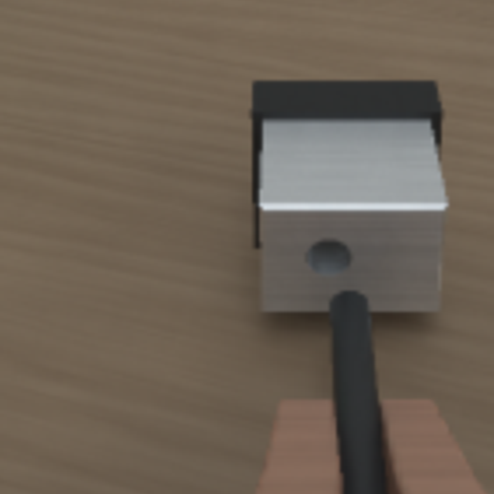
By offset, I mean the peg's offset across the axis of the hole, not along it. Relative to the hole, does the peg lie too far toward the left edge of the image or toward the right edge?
It lies too far toward the right edge.

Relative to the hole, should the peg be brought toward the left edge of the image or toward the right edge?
It should be brought toward the left edge.

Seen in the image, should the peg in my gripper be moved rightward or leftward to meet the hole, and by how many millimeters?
Leftward, 2.8 mm

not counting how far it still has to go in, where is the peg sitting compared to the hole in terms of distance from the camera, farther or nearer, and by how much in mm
farther, 5.4 mm

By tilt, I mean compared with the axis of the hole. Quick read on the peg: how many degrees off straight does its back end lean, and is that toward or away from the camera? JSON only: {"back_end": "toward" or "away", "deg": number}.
{"back_end": "toward", "deg": 3}

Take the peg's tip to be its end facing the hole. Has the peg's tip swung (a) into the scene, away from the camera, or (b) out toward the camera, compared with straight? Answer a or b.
a

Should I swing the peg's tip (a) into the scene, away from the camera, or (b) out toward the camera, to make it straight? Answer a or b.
b
